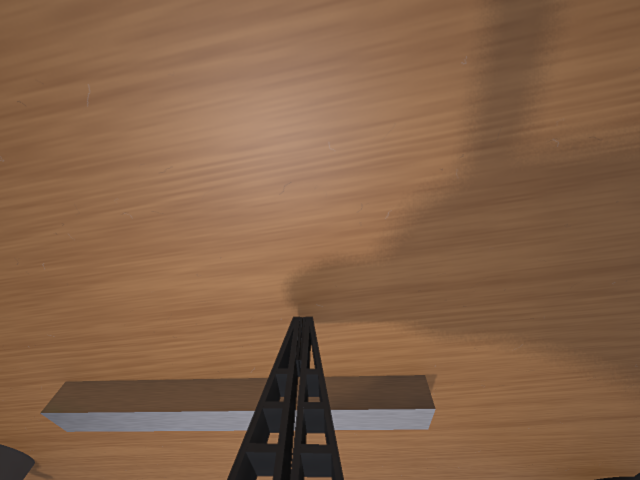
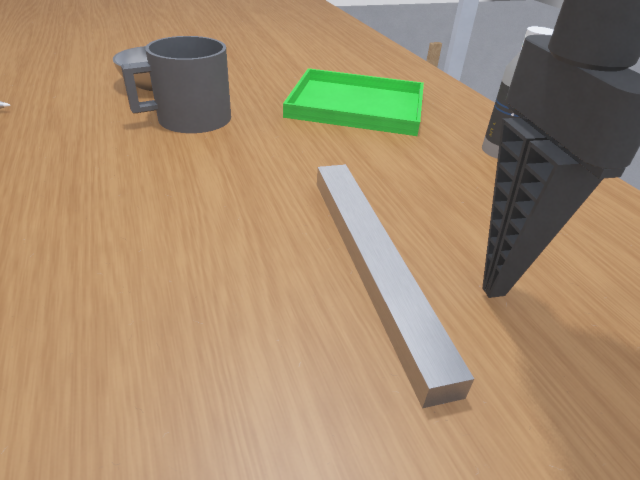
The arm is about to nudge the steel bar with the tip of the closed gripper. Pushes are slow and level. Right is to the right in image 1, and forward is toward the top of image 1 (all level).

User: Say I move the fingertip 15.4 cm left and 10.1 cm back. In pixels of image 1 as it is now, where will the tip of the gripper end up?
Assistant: [100, 409]

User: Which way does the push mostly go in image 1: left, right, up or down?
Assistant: left

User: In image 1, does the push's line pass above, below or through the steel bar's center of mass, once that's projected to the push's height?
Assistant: Above it

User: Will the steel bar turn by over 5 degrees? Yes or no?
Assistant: Yes
